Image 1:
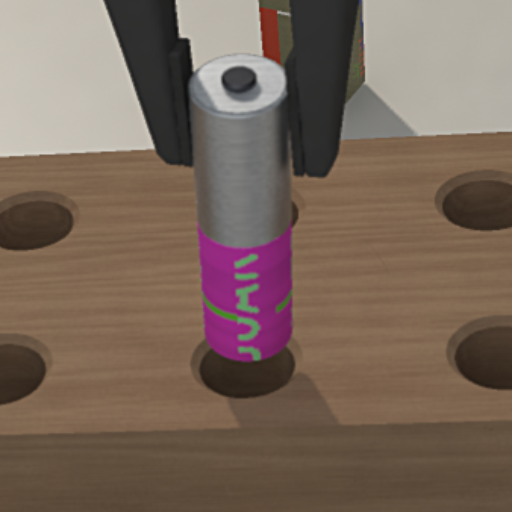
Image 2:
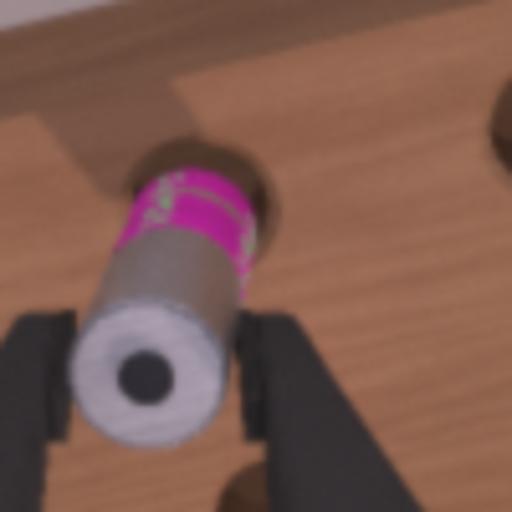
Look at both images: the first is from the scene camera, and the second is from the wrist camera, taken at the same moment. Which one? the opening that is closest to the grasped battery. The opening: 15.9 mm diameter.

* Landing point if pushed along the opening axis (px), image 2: (192, 211)
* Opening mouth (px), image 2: (199, 211)
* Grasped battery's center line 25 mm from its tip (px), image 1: (244, 215)
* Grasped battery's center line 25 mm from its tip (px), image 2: (172, 295)
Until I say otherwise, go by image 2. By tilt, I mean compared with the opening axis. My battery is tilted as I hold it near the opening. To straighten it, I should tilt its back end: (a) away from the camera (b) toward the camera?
a
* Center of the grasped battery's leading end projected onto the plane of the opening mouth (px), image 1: (251, 361)
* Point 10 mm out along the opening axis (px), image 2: (199, 242)
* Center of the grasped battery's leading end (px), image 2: (191, 231)
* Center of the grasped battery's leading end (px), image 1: (248, 330)
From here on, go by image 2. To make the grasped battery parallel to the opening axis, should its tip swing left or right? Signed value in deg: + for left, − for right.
4
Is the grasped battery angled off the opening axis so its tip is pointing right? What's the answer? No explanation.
Yes
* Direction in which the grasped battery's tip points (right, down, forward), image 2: [0.13, -0.31, 0.94]
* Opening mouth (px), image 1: (246, 360)
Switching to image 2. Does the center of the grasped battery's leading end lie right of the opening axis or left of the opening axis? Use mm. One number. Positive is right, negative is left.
-1
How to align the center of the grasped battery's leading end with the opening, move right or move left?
Right
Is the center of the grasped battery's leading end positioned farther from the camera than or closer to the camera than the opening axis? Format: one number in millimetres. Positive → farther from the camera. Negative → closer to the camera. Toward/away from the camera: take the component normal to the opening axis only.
0
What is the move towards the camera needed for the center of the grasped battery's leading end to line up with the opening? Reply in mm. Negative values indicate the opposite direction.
0
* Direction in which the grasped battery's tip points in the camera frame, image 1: [0.06, 0.67, 0.74]
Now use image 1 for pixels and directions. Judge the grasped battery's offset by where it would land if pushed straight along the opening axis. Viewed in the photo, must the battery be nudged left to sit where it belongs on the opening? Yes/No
Yes
